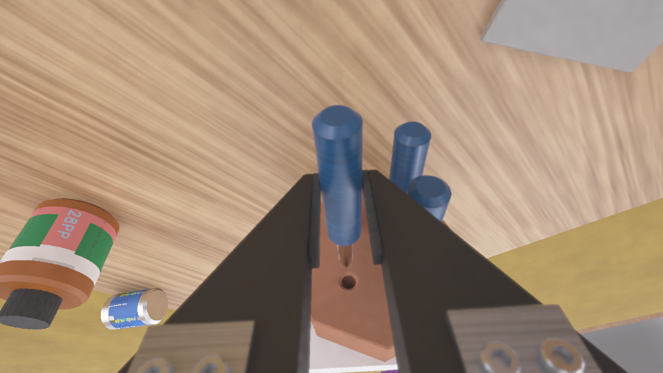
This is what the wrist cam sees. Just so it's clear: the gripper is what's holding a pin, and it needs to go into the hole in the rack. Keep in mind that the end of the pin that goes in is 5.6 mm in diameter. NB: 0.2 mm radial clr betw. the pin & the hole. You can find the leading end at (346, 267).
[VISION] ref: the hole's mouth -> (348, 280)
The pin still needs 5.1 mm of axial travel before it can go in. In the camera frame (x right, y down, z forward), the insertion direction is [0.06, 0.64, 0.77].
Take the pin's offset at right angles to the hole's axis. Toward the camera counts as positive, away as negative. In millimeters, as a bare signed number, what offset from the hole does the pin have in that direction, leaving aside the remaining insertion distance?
-4
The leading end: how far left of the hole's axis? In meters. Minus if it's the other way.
+0.001
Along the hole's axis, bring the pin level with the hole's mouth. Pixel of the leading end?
(346, 272)
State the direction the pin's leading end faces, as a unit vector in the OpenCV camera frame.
[0.06, 0.64, 0.77]
